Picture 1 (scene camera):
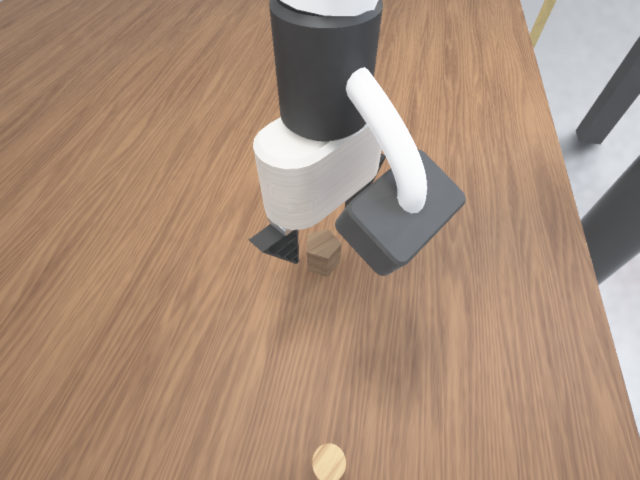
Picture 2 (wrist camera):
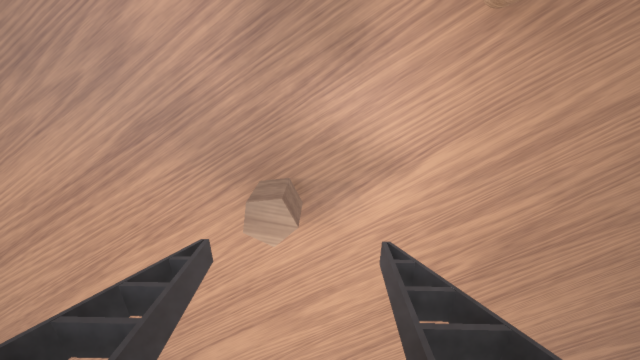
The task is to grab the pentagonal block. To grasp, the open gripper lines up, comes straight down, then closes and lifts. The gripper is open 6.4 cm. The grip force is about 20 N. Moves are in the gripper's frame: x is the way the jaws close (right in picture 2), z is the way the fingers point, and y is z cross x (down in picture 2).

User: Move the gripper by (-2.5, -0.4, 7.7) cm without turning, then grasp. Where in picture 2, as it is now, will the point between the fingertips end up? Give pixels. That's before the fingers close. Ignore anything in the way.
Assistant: (270, 171)

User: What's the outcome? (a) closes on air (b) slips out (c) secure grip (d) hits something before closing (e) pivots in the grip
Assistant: a

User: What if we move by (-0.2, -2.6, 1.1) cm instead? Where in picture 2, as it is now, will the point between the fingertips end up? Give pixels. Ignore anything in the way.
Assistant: (290, 175)

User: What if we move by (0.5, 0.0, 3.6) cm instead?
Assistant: (313, 206)

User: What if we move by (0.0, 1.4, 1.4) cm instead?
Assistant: (299, 256)

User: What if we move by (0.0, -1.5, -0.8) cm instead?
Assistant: (291, 229)

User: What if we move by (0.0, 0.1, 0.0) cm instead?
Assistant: (295, 253)

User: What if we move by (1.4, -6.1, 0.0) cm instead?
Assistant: (337, 75)
